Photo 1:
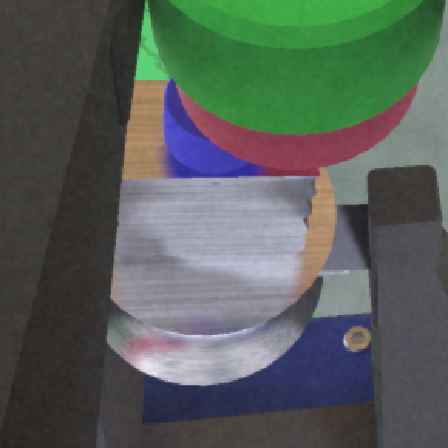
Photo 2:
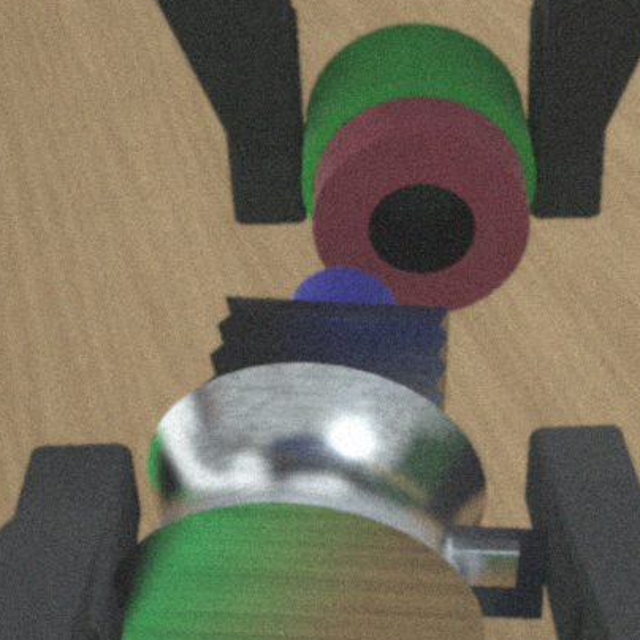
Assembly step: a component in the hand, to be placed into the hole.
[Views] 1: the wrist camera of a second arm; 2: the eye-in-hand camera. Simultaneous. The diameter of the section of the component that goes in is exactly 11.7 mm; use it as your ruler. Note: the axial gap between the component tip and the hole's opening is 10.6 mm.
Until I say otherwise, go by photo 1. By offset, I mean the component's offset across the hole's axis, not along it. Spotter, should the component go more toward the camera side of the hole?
Yes
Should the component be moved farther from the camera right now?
No
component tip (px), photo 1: (218, 95)
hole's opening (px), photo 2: (422, 230)
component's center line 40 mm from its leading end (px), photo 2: (302, 596)
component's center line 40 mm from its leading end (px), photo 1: (207, 255)
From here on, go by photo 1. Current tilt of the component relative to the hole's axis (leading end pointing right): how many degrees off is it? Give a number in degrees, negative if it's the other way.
5
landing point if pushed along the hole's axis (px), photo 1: (213, 40)
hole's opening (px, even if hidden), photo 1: (299, 61)
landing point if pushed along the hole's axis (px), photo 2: (345, 251)
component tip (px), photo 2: (345, 308)
